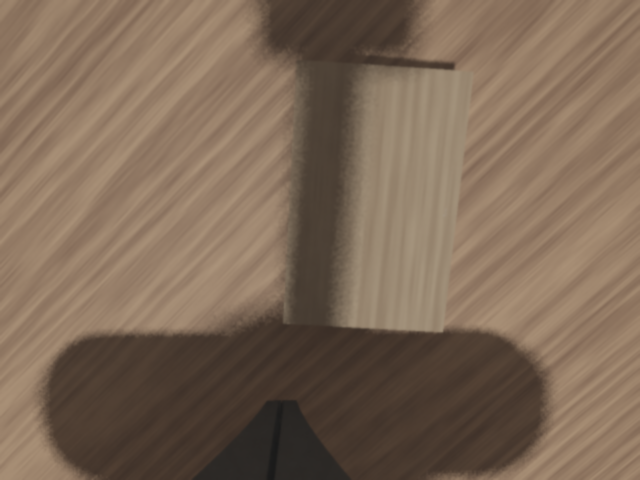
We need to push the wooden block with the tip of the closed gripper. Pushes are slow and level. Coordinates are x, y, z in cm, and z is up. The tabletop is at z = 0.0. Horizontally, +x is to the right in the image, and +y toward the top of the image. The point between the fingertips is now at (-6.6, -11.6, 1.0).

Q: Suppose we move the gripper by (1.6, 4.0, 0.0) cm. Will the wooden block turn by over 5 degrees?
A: No.

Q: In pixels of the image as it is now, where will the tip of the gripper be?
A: (335, 278)

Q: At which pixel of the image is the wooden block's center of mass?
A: (368, 199)

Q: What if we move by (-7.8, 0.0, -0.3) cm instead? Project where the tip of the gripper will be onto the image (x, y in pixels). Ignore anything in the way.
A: (22, 405)

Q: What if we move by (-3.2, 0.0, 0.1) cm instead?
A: (173, 410)
